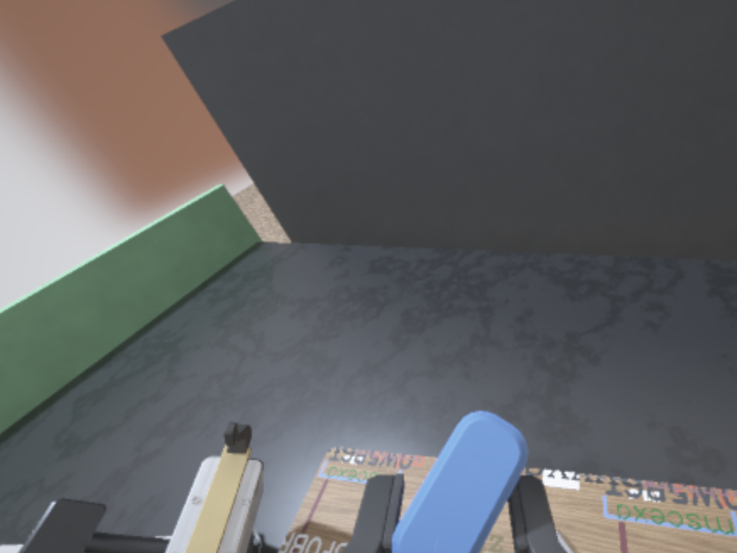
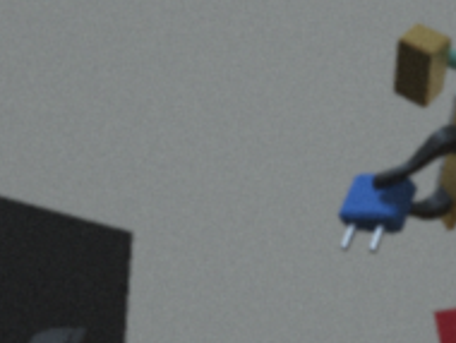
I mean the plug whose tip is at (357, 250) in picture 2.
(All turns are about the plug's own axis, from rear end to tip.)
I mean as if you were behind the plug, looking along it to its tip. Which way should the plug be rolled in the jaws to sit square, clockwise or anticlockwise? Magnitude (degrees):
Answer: 32 deg anticlockwise

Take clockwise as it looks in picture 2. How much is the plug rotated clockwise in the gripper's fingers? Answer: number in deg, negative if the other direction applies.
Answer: -32

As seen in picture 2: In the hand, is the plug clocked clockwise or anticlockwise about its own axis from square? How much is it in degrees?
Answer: 32 deg anticlockwise
